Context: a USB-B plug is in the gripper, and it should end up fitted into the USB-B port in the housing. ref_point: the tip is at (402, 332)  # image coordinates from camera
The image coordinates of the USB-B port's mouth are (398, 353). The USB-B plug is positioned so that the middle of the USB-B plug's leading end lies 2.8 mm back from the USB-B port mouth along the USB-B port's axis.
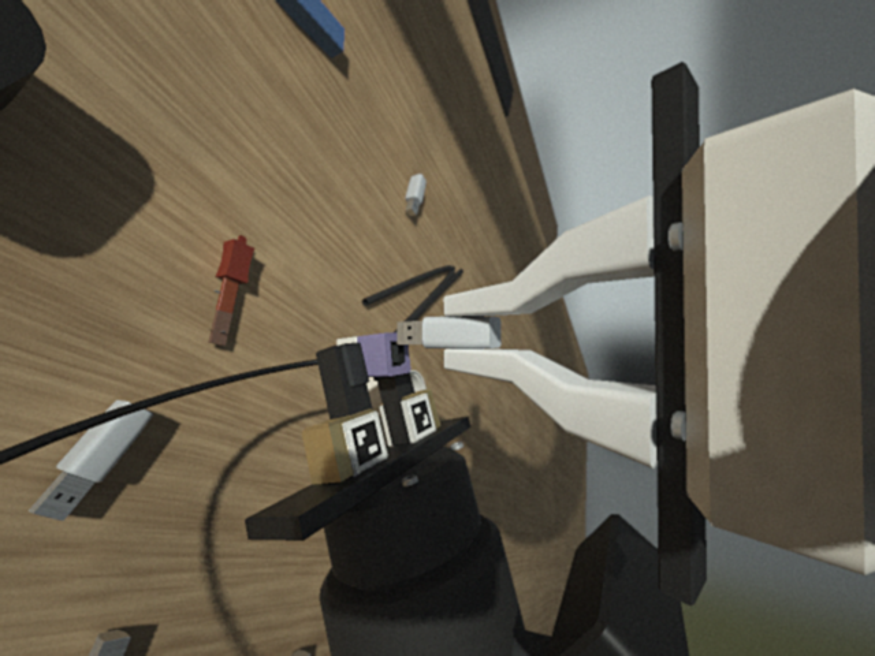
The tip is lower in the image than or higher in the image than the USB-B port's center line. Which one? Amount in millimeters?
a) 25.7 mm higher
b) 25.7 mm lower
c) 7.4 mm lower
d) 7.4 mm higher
d
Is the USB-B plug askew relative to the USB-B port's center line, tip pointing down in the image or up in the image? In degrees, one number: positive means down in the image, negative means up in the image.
-6
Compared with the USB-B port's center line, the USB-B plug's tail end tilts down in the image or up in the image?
down
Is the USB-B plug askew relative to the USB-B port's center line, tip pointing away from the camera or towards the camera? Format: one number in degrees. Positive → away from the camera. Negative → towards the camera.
0
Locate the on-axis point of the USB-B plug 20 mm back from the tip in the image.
(450, 332)
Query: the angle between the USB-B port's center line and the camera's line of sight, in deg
54
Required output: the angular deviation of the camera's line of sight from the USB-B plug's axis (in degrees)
55
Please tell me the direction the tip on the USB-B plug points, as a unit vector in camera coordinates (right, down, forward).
[-0.88, 0.01, 0.48]
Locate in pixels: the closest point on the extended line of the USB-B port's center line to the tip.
(404, 352)
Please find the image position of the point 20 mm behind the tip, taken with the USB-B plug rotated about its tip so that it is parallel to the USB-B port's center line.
(450, 326)
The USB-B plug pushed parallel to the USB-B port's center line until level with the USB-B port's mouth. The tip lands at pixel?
(396, 333)
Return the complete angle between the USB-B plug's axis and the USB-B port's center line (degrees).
6
